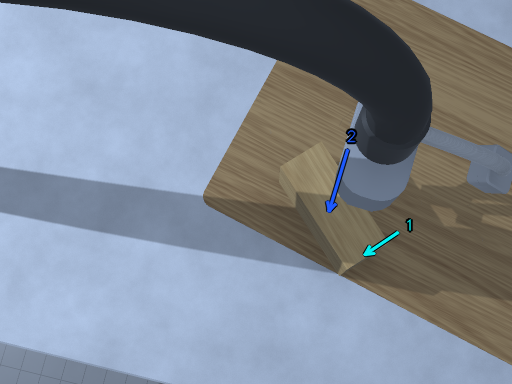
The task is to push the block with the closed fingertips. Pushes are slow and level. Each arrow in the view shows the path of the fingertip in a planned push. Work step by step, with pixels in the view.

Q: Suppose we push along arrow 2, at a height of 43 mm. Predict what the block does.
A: Center of mass: (330, 210)
Path: (347, 150) to (329, 210)
Looking along the push, its line passes 2 mm right of the center of mass.
The fingertip meets that side 40° from head-on, so it slides along it, and the force ends up right of the center of mass.
That turns it counterclockwise.
Answer: It slides, and turns counterclockwise by about 25° (seen from above).
